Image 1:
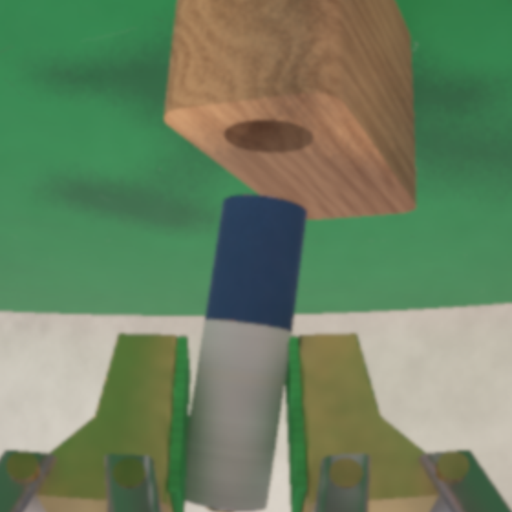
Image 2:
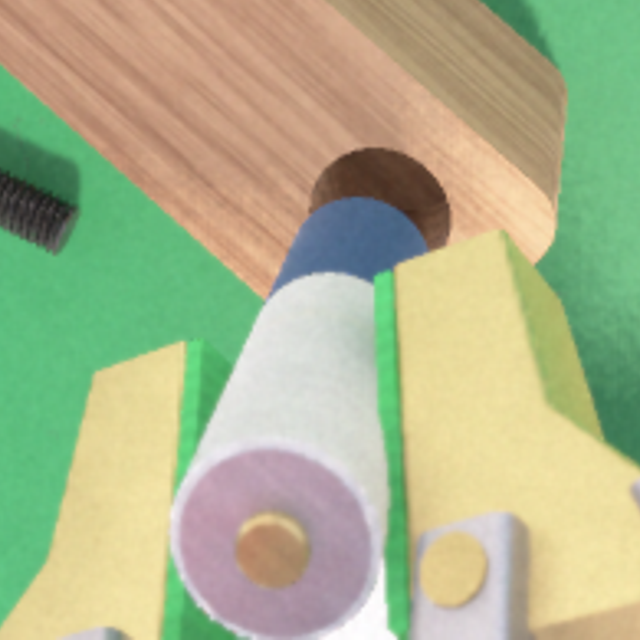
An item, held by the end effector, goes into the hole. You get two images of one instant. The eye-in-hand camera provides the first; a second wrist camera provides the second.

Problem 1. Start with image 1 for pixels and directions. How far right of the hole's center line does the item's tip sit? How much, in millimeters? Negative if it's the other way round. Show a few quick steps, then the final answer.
Tip at (265, 205), hole at (268, 137)
Gap along the axis ≈ 12.3 mm
Pushed straight in, it lands at (268, 137)
Its miss has a component of 0.0 px right
Scale that way ≈ 5.75 px/mm
Offset = 0.0 / 5.75 = 0.0 mm
Answer: 0.0
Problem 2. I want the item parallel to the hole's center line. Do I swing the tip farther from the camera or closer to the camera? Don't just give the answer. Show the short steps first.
If it were straight, the item would be seen about 74° from end-on
It's seen about 76° from end-on
Its rear end leans 76 - 74 = 2° farther from the camera, so its tip points closer to the camera
Answer: farther
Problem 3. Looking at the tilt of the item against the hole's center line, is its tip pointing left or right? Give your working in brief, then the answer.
Tip at (265, 205)
50 mm back along its center line: (221, 503)
If it were straight, that would be at (248, 507)
The difference has a component of 27.0 px left
At about 6.39 px/mm, that's 27.0 / 6.39 = 4.2 mm
Its rear end leans asin(4.2 / 50) = 5° that way, so its tip points right
Answer: right
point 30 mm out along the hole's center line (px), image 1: (259, 309)
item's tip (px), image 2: (360, 265)
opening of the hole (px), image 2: (379, 216)
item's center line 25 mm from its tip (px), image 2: (326, 375)
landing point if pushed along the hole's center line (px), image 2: (379, 216)
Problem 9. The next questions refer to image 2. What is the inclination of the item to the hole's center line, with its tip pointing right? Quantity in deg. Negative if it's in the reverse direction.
-2
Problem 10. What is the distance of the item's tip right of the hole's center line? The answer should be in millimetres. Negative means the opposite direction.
0.0
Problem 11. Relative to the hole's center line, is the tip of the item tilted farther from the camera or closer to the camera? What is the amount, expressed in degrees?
5° farther
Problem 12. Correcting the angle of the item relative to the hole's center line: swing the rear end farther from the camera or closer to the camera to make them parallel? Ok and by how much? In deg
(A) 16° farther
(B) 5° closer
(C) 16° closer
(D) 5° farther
D
